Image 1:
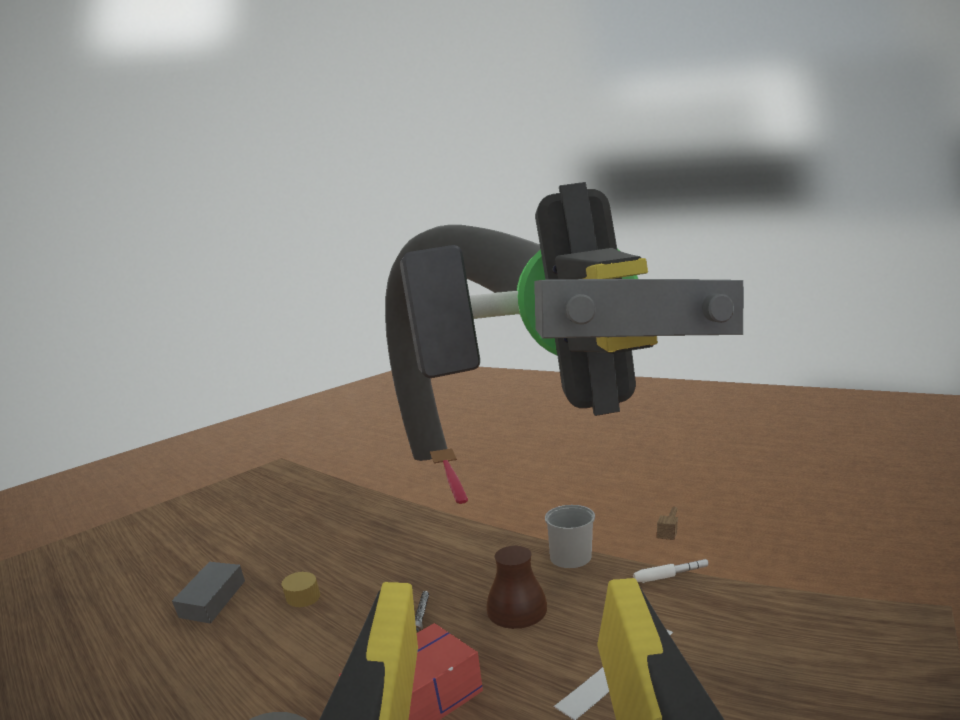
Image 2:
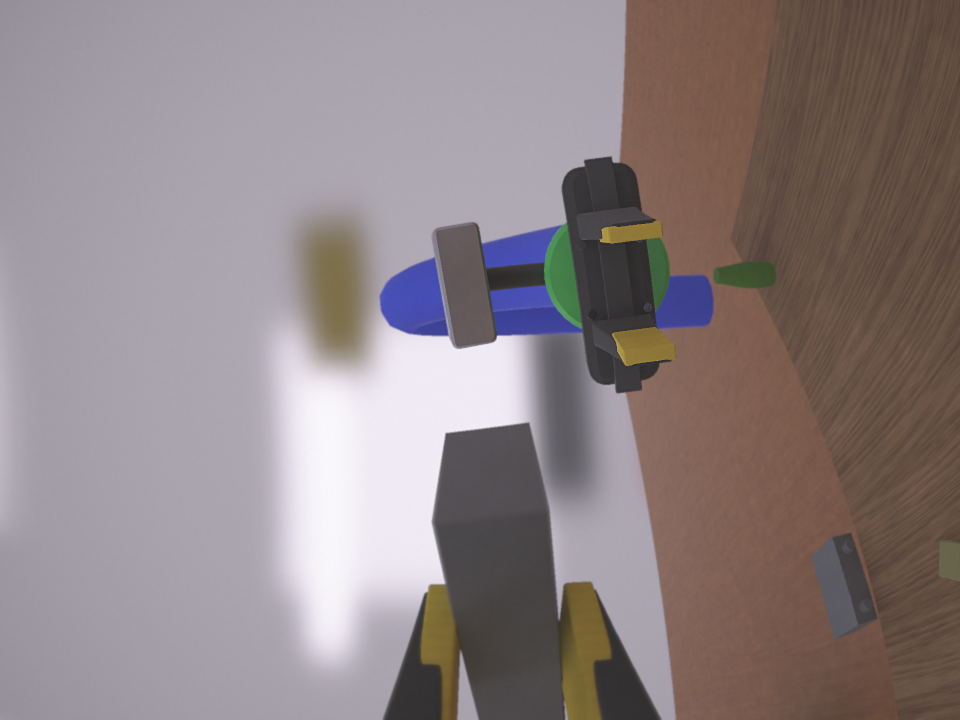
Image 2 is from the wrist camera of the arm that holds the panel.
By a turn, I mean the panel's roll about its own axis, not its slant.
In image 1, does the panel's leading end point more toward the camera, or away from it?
Toward
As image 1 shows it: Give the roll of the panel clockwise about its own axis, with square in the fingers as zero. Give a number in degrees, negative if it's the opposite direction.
8
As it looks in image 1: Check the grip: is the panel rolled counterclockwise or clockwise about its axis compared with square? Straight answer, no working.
Clockwise
